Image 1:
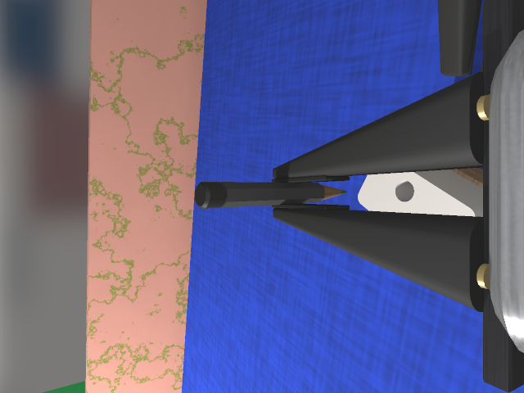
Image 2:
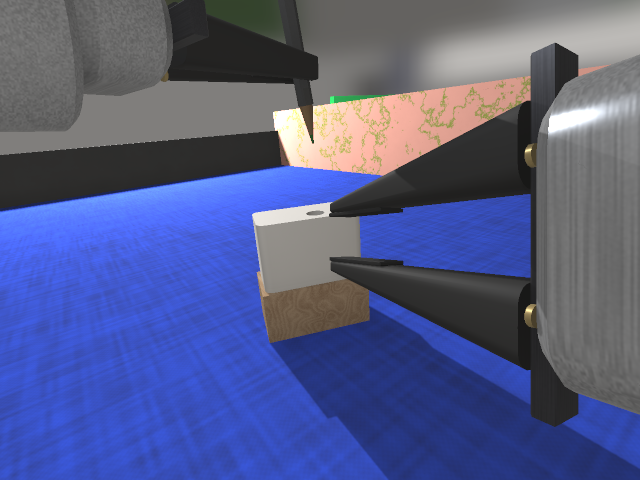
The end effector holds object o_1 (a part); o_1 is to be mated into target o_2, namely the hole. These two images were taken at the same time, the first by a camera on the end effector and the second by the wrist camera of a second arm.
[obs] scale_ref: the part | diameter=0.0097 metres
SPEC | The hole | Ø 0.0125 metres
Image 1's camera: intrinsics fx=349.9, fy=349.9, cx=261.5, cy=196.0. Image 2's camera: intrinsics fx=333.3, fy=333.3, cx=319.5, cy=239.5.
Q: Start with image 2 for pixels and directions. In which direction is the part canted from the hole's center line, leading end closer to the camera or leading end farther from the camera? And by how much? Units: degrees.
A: 6° farther

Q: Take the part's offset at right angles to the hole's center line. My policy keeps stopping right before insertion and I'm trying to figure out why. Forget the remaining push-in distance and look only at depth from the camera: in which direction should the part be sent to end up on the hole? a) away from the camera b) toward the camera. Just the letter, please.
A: b

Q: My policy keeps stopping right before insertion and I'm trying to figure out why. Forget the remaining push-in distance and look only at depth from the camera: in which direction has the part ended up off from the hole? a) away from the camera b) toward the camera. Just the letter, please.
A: a

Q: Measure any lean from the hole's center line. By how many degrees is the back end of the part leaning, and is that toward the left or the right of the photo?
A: 6°, toward the left.

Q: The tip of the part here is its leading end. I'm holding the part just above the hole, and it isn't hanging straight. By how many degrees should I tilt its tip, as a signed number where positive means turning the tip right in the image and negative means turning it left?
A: -6°

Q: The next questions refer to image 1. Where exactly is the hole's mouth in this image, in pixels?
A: [404, 191]

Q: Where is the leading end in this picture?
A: [346, 191]

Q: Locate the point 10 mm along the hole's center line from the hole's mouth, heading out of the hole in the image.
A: [393, 191]

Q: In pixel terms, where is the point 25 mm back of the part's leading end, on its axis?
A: [315, 192]

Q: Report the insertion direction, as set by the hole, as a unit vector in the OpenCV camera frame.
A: [0.84, -0.01, 0.55]

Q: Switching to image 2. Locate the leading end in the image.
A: [313, 143]

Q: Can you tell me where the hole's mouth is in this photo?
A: [315, 213]

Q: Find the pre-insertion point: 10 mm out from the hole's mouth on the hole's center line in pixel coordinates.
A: [314, 198]

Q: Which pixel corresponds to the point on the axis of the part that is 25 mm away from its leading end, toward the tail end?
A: [305, 102]

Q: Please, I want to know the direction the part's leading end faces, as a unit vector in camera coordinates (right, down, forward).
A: [0.18, 0.89, 0.42]

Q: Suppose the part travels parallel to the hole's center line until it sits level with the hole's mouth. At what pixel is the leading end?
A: [318, 211]

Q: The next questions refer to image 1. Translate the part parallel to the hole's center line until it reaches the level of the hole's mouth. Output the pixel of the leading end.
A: [399, 191]

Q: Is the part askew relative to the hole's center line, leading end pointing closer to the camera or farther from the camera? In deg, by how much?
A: 8° farther

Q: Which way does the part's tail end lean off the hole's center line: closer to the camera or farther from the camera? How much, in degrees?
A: 8° closer
